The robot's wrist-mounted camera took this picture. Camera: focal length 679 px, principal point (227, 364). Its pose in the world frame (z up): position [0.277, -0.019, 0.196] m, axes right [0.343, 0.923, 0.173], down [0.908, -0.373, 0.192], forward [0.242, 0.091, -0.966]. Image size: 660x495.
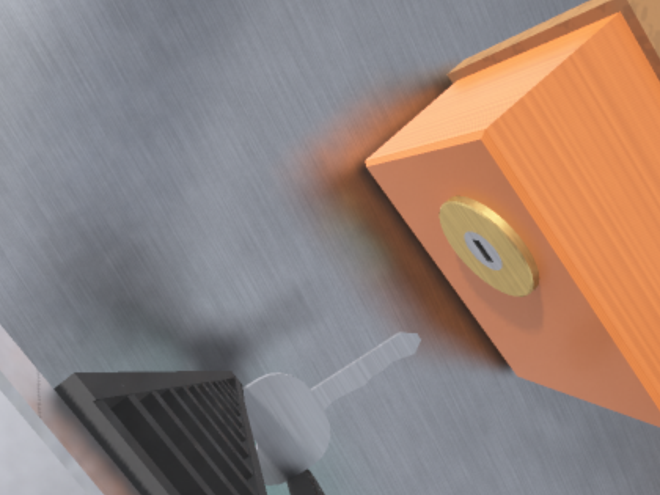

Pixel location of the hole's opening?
(483, 250)
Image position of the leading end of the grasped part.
(417, 336)
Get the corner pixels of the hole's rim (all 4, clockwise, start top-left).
(472, 239), (478, 239), (494, 262), (487, 261)
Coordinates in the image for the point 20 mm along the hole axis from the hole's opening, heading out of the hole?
(421, 304)
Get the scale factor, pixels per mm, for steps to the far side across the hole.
1.6
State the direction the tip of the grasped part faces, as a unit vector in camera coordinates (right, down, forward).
[0.84, -0.54, 0.04]
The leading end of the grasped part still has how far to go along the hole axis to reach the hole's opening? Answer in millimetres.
26.1 mm
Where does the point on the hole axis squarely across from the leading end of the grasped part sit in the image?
(401, 321)
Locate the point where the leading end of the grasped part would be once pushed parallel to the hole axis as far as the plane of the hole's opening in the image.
(499, 265)
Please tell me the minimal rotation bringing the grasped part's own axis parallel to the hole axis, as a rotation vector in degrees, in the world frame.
[0, 0, 9]
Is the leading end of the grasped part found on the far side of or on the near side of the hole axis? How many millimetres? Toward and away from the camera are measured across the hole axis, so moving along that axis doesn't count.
1.1 mm to the near side
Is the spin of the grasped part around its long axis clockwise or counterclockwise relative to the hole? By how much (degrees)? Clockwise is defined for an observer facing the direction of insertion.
Can't tell exactly from this view: probably between 1° clockwise and 27° counterclockwise. A closer look or another angle would help.
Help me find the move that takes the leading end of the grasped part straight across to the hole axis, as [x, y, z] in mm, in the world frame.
[-4.0, -1.4, -3.0]
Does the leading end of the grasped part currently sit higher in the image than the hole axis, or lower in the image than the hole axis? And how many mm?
5.1 mm lower
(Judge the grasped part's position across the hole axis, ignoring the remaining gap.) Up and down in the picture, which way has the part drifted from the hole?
Down
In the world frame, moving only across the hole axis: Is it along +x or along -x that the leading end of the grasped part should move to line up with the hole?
-x
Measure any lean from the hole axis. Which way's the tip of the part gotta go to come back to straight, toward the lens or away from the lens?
Toward
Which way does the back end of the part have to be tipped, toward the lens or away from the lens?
Away from the lens
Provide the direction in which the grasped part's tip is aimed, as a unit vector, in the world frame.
[-0.19, 0.98, 0.00]
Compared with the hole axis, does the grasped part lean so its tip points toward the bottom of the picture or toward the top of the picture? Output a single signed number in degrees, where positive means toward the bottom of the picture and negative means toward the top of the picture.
+8
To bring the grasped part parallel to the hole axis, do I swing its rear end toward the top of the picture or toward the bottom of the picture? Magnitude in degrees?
8° down
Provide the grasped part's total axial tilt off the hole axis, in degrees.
9
